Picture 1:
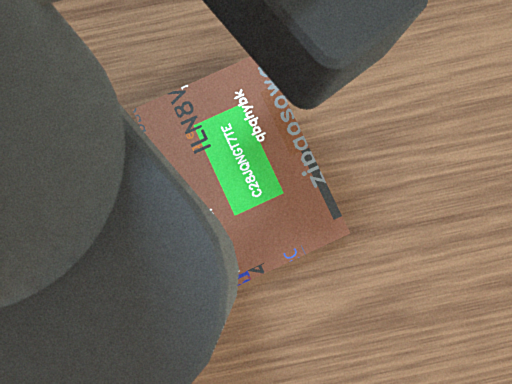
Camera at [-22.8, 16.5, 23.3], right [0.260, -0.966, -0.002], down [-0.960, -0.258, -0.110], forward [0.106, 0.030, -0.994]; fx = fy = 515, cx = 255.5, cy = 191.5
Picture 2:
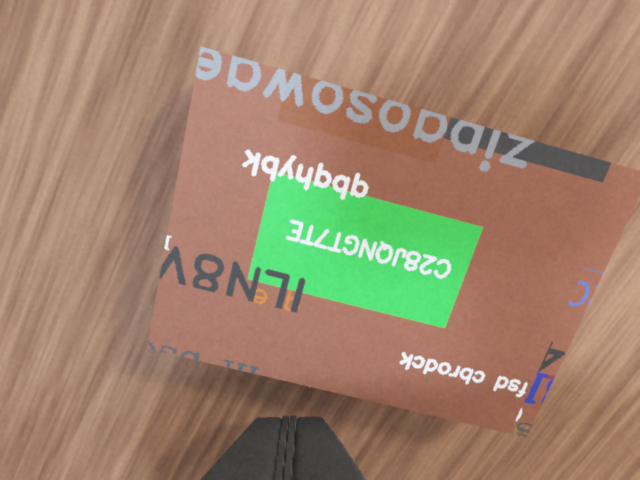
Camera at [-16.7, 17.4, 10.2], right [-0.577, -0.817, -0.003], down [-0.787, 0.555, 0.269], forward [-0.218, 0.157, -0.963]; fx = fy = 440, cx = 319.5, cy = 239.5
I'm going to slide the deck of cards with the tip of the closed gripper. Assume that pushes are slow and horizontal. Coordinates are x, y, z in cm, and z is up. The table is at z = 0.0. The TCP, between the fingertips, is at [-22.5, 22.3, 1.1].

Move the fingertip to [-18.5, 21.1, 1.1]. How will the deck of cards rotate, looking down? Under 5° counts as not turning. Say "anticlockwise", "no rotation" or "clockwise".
clockwise
